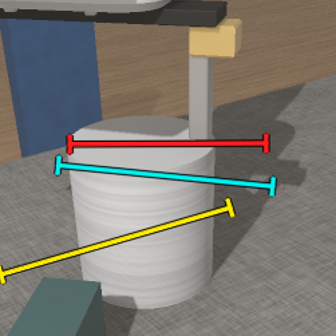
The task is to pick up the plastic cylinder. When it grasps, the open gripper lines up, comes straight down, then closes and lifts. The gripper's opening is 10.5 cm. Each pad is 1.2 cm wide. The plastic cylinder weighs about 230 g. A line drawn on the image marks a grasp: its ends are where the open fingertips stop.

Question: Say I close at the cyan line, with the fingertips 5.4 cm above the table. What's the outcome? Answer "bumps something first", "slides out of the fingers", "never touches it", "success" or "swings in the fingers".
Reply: success
